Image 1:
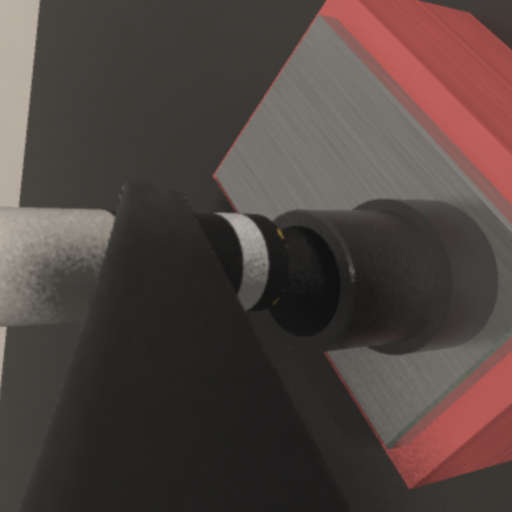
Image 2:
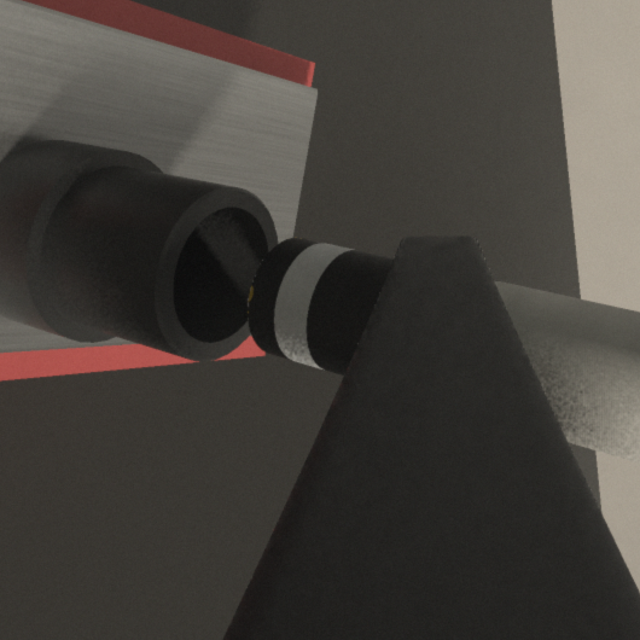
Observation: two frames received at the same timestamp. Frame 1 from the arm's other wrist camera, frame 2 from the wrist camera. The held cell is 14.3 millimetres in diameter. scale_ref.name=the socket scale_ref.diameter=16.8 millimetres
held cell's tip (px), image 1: [256, 261]
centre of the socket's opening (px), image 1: [298, 280]
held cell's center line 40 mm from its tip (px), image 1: [10, 266]
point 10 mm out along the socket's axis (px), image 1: [249, 283]
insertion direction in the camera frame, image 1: [0.83, 0.06, 0.55]
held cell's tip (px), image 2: [284, 295]
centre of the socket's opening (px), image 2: [223, 274]
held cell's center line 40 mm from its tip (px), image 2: [596, 375]
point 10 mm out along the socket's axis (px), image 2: [287, 290]
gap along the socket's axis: 7.3 mm
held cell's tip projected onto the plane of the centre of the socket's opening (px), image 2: [238, 283]
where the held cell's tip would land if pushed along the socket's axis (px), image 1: [291, 260]
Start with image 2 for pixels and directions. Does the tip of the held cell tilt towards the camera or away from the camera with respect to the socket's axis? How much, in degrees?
towards, 1°
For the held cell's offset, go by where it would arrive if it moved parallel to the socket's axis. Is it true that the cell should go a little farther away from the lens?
No
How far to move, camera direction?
3.2 mm toward the camera.
